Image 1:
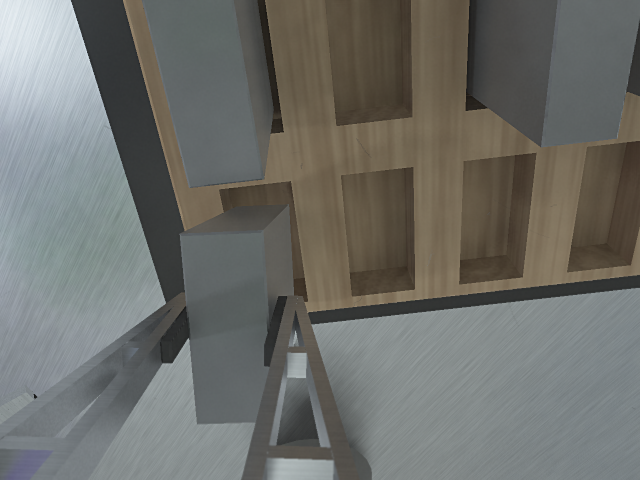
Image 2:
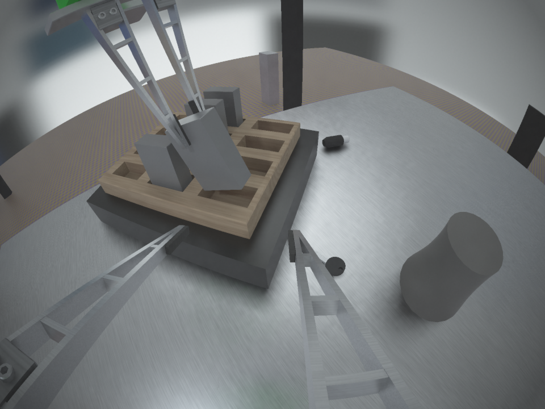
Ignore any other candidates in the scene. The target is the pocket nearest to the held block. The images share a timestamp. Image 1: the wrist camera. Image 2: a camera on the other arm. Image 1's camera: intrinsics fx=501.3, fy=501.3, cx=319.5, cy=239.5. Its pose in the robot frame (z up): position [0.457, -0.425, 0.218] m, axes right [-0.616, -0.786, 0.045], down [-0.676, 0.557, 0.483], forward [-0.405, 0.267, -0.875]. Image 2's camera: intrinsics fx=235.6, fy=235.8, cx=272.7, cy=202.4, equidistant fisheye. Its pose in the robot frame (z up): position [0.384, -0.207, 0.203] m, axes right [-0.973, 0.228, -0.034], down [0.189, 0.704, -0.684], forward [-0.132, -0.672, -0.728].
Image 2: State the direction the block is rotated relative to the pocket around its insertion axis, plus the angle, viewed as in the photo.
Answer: clockwise, 4°
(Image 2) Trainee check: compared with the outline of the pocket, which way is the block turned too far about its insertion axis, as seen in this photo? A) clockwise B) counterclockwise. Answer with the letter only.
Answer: A
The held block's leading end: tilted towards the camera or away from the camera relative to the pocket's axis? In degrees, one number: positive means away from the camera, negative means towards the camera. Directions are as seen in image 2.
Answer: -11
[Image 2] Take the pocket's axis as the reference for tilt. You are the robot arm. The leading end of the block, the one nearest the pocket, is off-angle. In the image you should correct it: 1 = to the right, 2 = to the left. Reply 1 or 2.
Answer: 2
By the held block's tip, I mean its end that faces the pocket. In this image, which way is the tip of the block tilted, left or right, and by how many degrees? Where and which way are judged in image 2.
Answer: Right, 17 degrees
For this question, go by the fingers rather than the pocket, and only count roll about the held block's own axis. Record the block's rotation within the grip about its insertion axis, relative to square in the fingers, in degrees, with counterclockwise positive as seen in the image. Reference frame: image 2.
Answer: +4°
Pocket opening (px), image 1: [266, 249]
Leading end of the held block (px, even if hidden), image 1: [266, 268]
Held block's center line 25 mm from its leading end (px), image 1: [255, 286]
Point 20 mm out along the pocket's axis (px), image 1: [263, 280]
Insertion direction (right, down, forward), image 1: [-0.05, -0.48, 0.87]
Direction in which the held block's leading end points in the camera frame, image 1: [0.02, -0.16, 0.99]
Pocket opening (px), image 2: [227, 191]
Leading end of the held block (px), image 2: [227, 183]
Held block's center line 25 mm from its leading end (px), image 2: [212, 160]
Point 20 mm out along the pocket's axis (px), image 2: [223, 174]
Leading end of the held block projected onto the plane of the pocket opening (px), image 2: [229, 192]
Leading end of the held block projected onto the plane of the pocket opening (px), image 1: [268, 252]
